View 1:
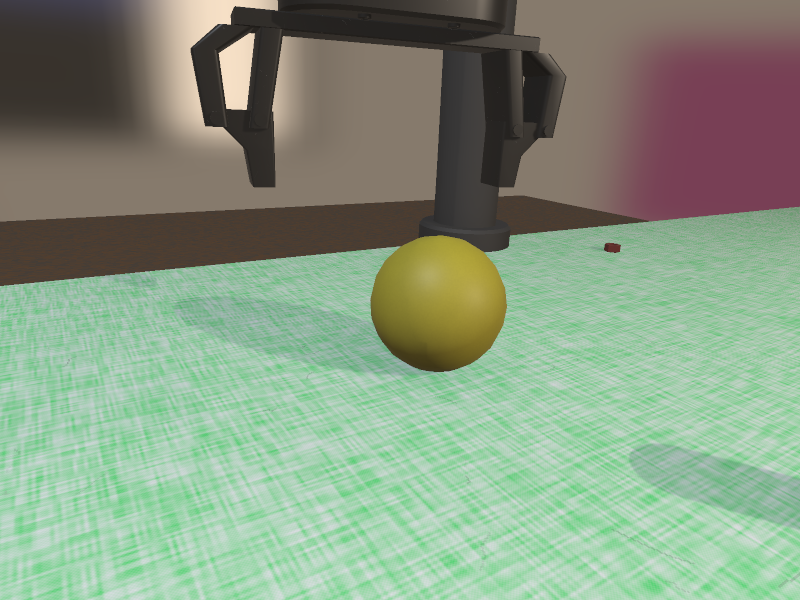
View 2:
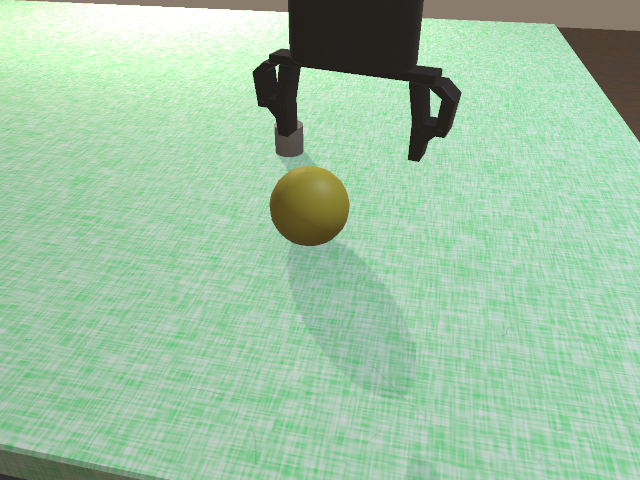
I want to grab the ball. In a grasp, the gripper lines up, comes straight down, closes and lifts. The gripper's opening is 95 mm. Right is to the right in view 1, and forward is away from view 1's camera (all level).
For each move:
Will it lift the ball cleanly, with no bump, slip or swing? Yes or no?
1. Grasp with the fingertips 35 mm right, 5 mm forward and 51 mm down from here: Yes
